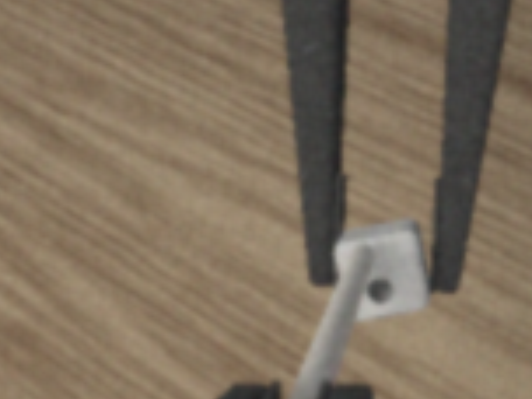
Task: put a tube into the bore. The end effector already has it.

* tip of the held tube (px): (363, 255)
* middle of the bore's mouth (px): (380, 290)
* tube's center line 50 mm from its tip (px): (338, 321)
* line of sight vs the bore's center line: 19 degrees
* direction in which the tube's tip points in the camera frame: [0.00, -0.18, 0.98]
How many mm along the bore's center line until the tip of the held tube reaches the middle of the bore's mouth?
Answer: Unclear from this far: about 0 to 20 mm. A closer look would help.
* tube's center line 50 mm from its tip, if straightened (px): (338, 321)
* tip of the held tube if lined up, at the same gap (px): (377, 299)
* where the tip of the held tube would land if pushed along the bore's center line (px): (365, 248)
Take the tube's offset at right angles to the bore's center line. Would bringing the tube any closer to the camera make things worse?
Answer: Yes
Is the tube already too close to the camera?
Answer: Yes
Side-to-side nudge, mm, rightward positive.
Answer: 7.1 mm
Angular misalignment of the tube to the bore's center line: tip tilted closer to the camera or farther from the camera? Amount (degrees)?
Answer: 0 degrees
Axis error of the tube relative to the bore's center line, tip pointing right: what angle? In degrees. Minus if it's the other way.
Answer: 0
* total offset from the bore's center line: 12.5 mm
